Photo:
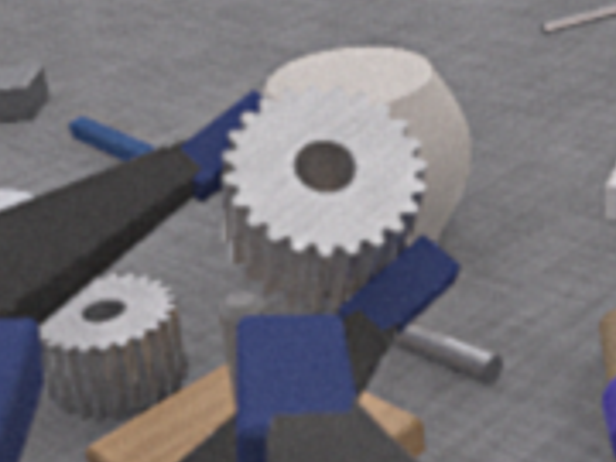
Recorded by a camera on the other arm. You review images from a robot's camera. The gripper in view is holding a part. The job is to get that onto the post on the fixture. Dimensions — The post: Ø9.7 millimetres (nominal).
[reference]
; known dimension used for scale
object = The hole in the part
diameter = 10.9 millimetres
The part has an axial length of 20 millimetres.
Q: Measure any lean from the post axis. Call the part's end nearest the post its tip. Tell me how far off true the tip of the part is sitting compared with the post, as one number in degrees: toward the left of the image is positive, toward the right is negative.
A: 7°
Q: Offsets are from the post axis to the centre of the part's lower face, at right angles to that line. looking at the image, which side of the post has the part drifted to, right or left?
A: right
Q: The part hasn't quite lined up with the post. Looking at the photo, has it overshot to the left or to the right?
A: It has overshot to the right.
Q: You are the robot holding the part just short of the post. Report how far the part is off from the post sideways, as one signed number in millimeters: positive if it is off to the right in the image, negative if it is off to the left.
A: +16 mm
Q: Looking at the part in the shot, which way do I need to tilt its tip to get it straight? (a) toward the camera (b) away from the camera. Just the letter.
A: a
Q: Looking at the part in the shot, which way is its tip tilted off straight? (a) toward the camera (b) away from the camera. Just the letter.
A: b
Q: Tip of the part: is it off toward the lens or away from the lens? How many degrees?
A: Away from the lens, 33°
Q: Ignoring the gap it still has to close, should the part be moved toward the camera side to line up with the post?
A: No
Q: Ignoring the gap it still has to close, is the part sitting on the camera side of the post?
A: Yes
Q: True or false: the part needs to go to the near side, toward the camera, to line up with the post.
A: False
